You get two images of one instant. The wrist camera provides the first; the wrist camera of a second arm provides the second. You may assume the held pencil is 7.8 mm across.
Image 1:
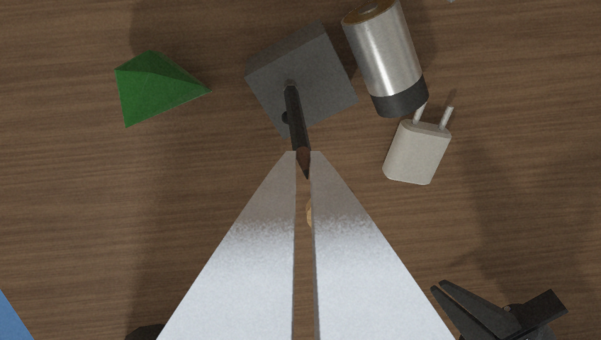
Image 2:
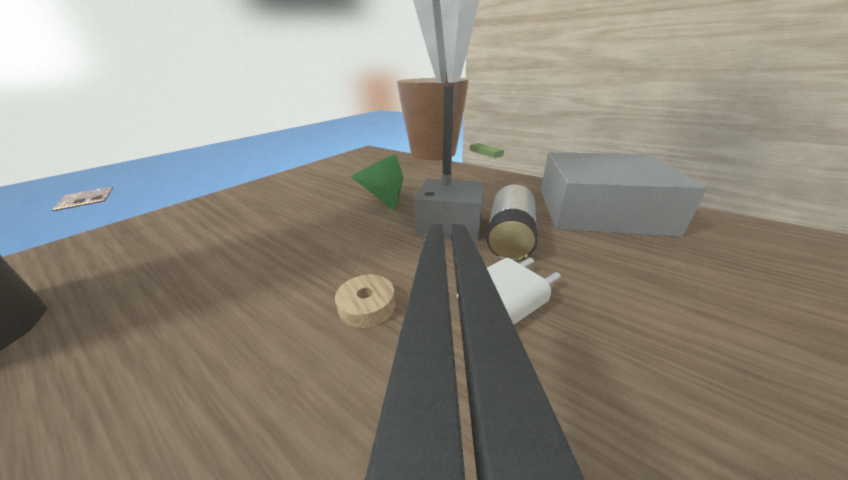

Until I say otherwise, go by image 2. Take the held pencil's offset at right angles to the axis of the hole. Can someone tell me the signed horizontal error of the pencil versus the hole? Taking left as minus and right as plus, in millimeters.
+13.5 mm

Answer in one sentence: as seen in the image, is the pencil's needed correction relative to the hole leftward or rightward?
Its needed correction is leftward.

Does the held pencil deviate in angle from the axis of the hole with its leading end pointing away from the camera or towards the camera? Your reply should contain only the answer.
away

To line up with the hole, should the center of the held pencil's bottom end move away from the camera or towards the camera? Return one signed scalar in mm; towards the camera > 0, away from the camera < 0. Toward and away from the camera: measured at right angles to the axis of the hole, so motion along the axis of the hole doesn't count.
15.7
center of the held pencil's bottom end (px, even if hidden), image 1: (289, 84)
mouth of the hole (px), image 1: (288, 117)
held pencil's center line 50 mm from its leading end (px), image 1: (297, 128)
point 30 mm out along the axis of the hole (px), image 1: (290, 142)
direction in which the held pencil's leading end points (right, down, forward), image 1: [-0.10, -0.56, 0.82]
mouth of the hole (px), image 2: (429, 193)
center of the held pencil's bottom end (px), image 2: (446, 183)
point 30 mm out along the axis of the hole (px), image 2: (429, 155)
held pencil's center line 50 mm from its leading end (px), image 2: (448, 119)
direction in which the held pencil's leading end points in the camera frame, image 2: [0.02, 0.82, 0.57]
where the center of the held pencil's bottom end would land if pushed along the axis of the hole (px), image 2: (446, 186)
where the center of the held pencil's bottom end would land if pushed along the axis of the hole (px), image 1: (289, 83)

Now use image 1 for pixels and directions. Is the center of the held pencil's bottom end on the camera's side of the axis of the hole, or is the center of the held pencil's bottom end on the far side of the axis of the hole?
camera's side
